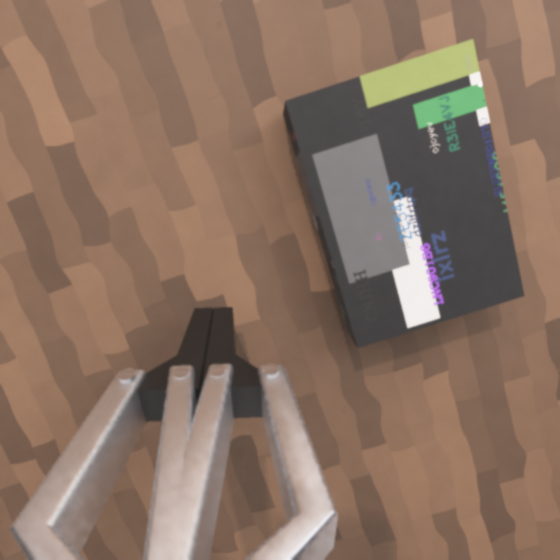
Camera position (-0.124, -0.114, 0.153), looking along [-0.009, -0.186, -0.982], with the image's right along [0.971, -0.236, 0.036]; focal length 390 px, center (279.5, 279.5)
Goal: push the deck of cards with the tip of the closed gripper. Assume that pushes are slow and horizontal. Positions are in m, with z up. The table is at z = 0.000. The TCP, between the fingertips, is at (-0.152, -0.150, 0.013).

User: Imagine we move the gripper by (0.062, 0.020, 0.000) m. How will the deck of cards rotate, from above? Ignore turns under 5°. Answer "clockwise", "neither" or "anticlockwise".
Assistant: neither

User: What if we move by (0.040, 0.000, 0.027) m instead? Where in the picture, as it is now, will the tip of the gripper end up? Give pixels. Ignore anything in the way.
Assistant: (331, 317)

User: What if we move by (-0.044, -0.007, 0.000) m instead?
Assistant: (106, 366)

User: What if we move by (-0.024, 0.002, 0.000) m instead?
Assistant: (150, 332)

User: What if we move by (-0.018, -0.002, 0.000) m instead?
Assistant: (169, 338)
